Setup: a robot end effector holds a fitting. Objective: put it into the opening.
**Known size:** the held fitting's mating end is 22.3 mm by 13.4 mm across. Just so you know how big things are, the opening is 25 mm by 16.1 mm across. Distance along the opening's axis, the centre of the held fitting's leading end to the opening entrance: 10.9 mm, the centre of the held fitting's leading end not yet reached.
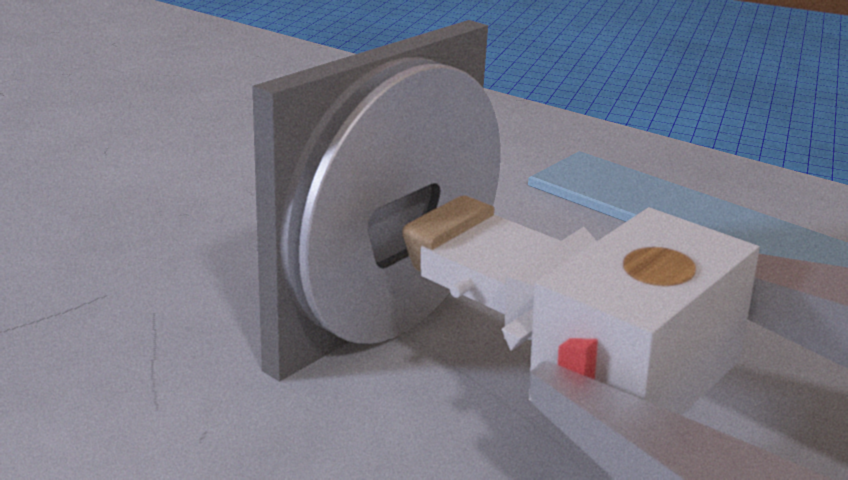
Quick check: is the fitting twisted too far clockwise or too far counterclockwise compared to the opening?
counterclockwise
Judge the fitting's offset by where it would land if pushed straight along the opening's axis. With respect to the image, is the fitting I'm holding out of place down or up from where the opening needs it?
up
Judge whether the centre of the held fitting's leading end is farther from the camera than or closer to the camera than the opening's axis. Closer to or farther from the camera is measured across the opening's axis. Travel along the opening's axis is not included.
Closer
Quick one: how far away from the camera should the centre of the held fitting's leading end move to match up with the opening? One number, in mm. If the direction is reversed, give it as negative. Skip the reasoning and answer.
3.6
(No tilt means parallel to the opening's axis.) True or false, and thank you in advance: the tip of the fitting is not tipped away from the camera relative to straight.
False
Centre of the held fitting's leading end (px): (433, 233)
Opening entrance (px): (404, 227)
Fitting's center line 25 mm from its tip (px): (518, 270)
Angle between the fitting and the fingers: 2°
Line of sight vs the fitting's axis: 54°
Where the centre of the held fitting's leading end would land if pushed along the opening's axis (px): (399, 218)
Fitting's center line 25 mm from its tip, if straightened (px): (519, 271)
